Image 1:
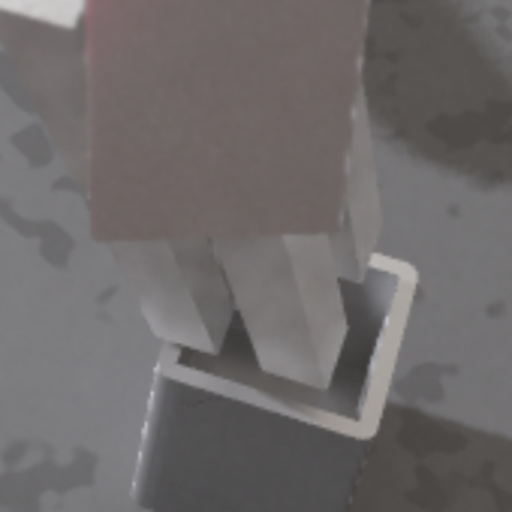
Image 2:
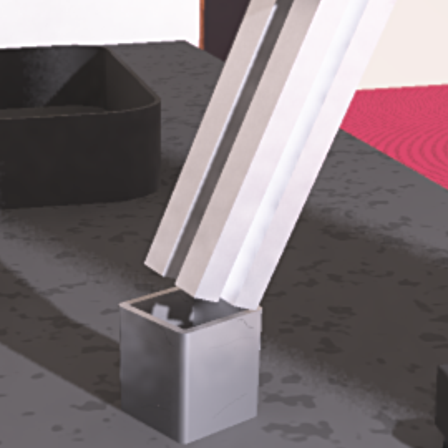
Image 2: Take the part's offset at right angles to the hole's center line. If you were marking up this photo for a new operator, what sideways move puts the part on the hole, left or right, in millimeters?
Left, 2.3 mm

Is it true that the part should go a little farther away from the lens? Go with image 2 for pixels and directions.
Yes

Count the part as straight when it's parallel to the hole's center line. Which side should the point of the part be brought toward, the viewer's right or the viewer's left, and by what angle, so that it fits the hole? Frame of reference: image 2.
The viewer's right, 22°

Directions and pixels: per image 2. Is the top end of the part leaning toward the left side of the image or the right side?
Right side

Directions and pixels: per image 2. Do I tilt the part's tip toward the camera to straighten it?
No.
